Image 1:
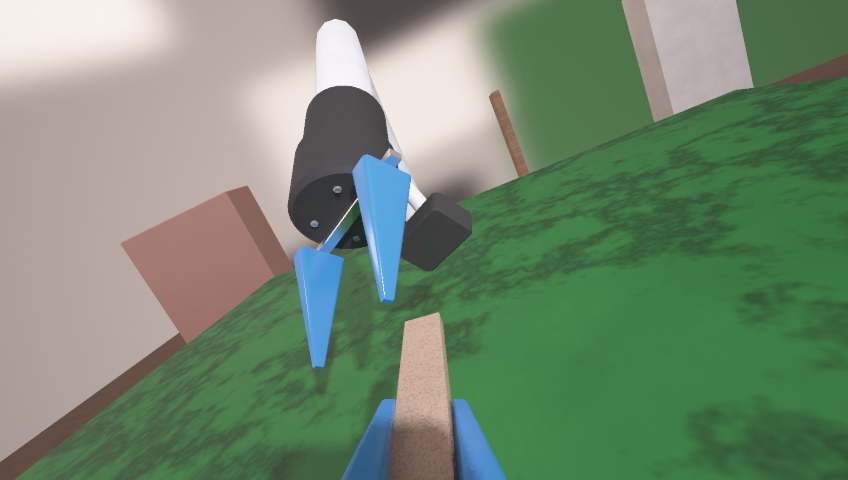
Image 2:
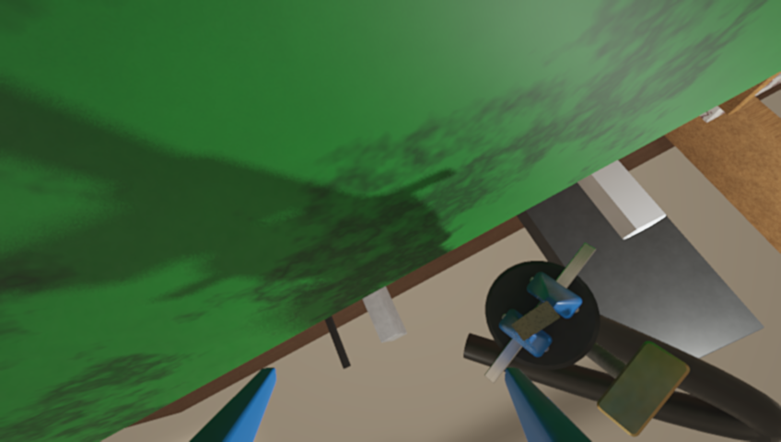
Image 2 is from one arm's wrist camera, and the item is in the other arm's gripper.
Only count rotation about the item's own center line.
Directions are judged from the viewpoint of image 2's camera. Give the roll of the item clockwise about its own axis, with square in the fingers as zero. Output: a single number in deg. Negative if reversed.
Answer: +17.0
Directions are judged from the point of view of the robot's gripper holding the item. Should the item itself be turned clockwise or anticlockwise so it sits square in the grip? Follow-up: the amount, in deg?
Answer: 17.0 degrees clockwise
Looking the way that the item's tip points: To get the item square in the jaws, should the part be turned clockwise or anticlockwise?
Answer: Clockwise
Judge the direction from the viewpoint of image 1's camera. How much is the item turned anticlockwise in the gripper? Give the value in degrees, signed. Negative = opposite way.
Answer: +17.0
